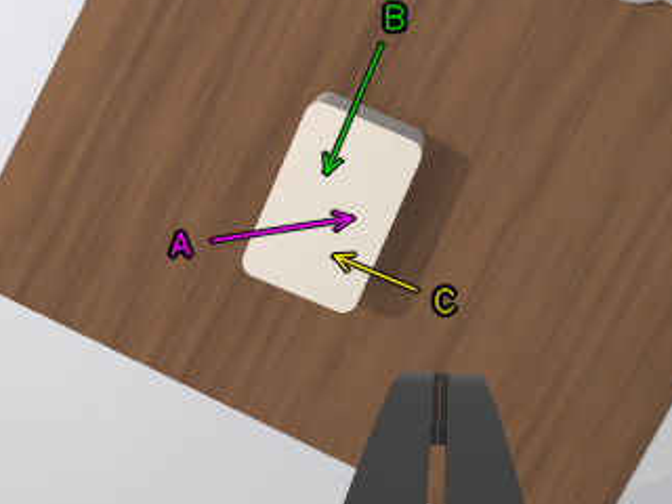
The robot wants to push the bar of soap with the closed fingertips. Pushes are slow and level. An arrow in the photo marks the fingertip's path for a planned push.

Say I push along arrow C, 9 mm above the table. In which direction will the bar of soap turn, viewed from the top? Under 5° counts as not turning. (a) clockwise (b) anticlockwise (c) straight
a
